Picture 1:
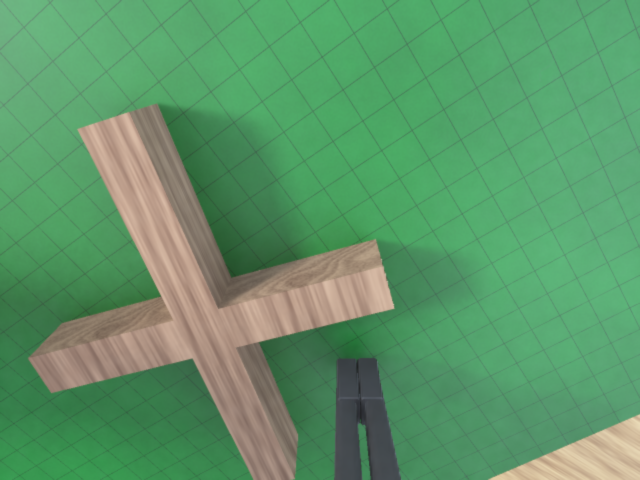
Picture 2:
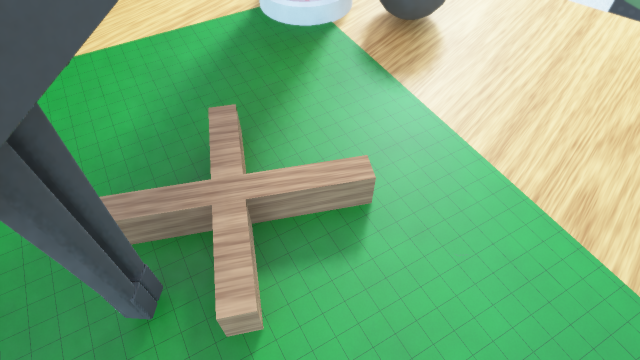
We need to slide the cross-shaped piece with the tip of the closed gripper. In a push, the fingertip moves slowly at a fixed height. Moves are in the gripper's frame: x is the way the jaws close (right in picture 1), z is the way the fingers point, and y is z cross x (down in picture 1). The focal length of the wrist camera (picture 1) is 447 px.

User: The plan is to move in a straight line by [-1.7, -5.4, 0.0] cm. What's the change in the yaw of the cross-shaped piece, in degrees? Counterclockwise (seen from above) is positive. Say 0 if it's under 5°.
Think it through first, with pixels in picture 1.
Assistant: The push goes from [356, 370] to [310, 255].
In picture 1, it goes mostly up.
The center of mass is at [212, 316]. Projected to the push's height, it's at [215, 308].
The push's line passes right of the center of mass.
Pushing up, right of the center of mass, turns it counterclockwise.
Answer: 20

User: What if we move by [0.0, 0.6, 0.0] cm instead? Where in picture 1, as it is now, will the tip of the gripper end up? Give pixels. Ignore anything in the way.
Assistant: [356, 382]

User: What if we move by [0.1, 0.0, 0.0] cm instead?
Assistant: [359, 370]

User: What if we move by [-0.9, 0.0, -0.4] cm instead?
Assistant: [336, 377]
